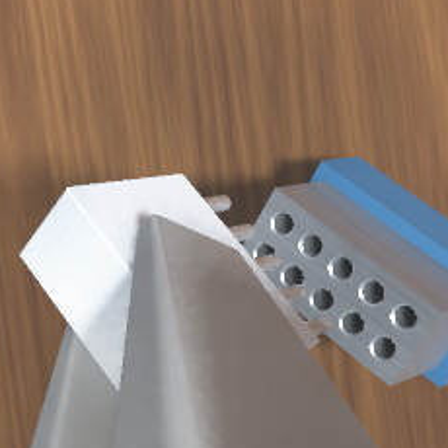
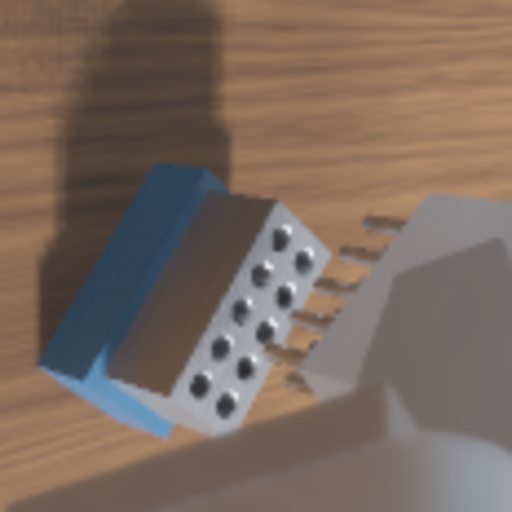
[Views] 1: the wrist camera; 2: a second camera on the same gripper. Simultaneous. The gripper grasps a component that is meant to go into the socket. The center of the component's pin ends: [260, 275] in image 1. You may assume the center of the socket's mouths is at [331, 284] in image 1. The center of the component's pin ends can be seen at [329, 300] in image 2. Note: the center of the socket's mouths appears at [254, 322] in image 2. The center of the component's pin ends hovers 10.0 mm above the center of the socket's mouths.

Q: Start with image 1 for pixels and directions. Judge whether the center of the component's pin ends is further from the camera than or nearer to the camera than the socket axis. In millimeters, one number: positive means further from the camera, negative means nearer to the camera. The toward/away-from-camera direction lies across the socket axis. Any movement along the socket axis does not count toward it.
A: 3.3
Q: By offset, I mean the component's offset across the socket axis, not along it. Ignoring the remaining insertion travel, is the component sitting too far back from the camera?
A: Yes.
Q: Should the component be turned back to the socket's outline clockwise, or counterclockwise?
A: counterclockwise
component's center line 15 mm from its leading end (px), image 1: [189, 291]
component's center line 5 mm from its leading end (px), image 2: [361, 306]
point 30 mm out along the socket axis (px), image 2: [449, 370]
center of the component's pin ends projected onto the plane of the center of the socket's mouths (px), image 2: [271, 287]
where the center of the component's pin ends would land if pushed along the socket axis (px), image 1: [302, 265]
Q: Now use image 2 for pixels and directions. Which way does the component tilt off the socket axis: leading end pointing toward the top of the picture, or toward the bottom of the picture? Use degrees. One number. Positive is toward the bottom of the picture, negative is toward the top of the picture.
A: 0
